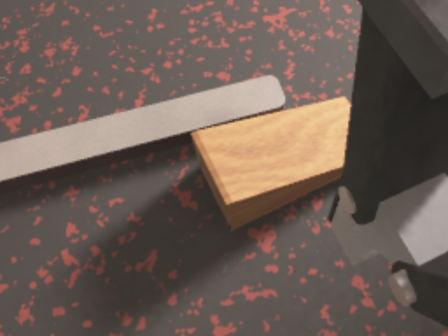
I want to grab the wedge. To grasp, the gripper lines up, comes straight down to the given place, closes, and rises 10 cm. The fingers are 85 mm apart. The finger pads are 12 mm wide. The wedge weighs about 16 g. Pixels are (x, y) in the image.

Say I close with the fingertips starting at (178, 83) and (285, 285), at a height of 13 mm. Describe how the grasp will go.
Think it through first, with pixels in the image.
Way in: clear.
The fingers overlap it by 11 mm from their tips.
Width at the pads: 28 mm
Once gripped, the pads press on it head-on.
Weight: about 16 g
Center of mass: (272, 159), 19 mm horizontally from the middle of where it's gripped
The pads can hold that.
Answer: It's held firmly, and lifts cleanly.
